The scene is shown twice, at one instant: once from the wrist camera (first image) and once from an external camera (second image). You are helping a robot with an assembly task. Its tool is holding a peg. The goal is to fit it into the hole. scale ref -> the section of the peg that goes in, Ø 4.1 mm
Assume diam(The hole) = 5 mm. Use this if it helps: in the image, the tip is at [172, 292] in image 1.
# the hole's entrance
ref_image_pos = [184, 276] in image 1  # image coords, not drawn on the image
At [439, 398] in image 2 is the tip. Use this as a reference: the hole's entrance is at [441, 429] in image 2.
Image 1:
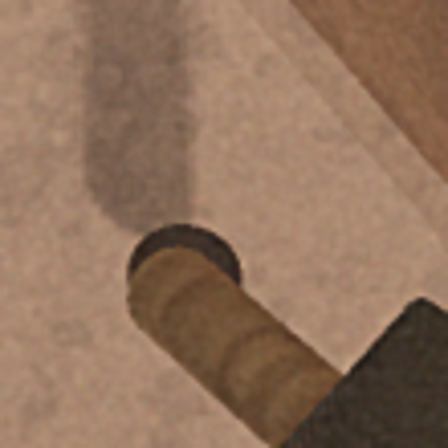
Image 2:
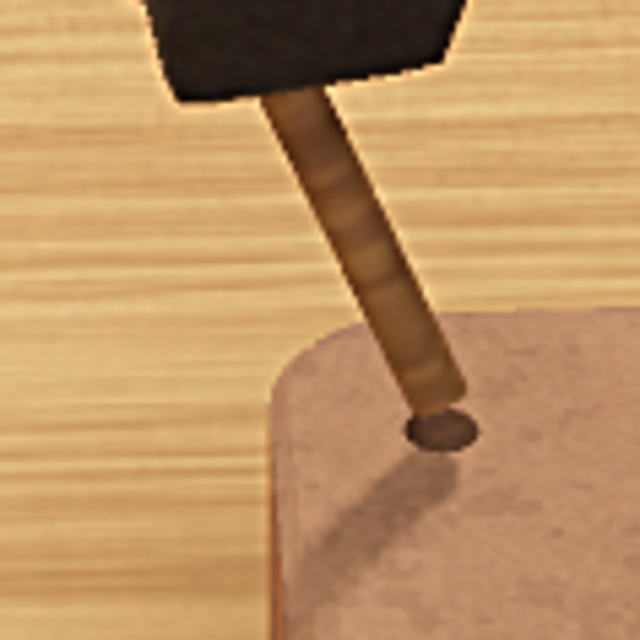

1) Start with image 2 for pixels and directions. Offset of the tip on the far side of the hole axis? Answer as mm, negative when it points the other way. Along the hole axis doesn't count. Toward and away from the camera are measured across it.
-0.8

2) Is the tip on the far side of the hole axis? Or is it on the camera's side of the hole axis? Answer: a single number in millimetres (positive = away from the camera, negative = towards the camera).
-0.8

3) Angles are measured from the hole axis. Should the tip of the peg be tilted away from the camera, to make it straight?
Yes

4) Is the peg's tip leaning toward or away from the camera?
It's leaning toward the camera.

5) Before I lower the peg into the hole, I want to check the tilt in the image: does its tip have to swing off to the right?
No

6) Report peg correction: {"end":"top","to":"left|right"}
{"end":"top","to":"right"}
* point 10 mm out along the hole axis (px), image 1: [162, 382]
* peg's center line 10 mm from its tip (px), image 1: [267, 376]
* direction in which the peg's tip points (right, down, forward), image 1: [-0.47, -0.32, 0.82]
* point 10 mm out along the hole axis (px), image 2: [447, 309]
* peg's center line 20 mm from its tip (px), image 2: [314, 140]
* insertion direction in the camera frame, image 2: [0.04, 0.77, 0.64]
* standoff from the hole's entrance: 3.2 mm
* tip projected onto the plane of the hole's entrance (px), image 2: [437, 437]
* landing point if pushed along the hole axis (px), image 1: [179, 259]
